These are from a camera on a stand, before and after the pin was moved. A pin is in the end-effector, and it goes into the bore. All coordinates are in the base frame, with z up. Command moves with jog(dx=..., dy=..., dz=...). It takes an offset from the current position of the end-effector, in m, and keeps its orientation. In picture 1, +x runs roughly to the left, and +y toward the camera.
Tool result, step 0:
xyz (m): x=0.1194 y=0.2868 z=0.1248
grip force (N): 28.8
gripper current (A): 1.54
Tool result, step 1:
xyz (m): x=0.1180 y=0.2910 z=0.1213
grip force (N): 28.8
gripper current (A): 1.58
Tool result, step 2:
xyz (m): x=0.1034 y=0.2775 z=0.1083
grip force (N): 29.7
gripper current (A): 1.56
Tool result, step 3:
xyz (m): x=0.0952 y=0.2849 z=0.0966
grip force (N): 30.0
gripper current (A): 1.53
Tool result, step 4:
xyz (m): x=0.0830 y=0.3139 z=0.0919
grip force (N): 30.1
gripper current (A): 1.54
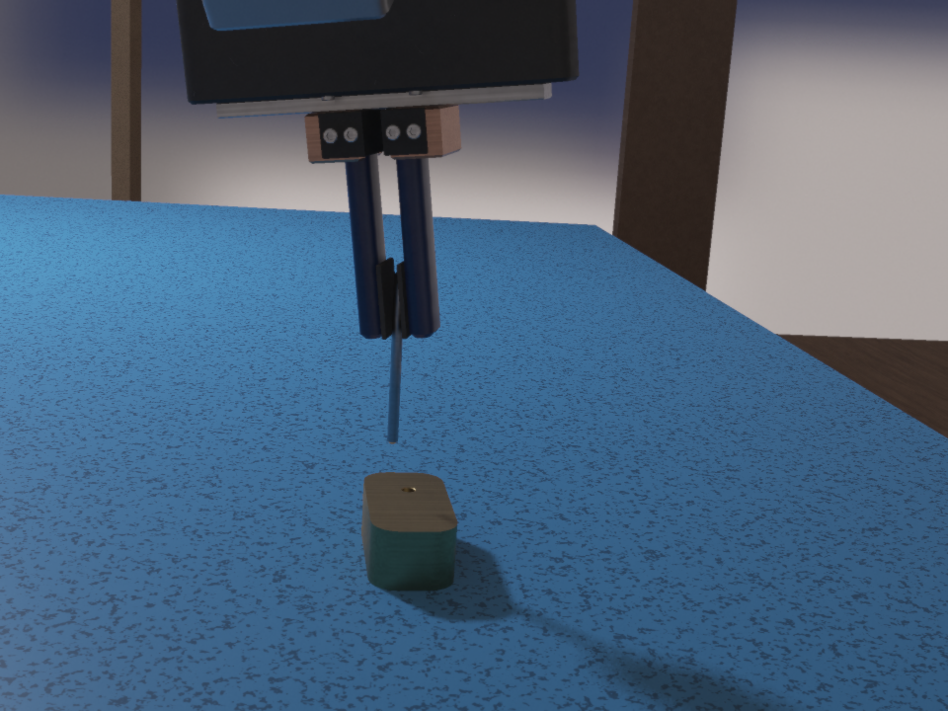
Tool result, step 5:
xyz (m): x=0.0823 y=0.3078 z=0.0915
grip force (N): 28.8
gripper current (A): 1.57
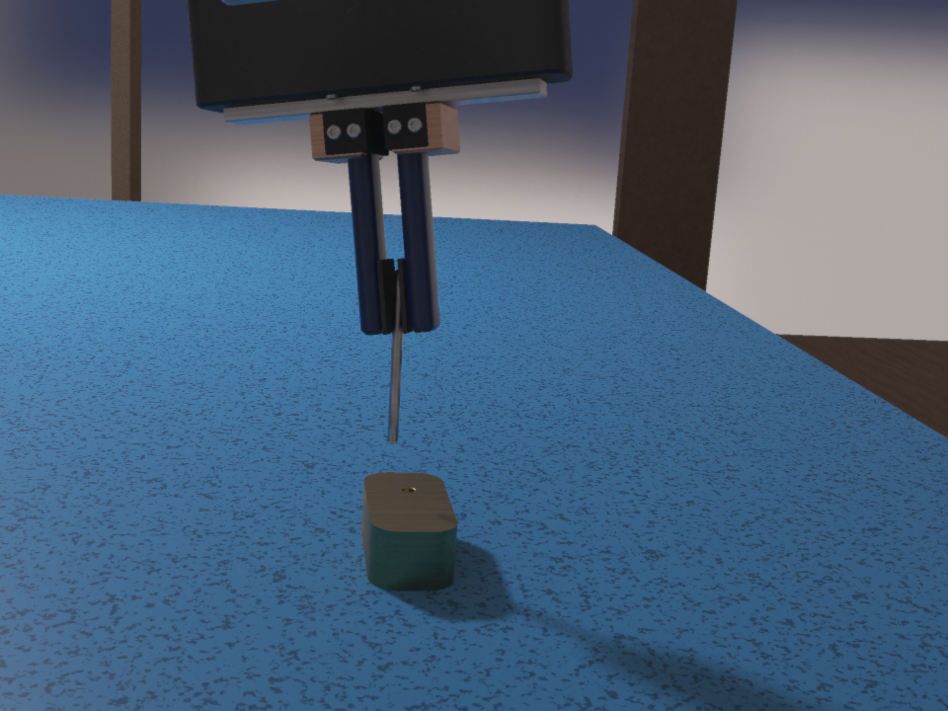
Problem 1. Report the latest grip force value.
28.8 N
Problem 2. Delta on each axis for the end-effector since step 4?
x=-0.0007 y=-0.0061 z=-0.0004
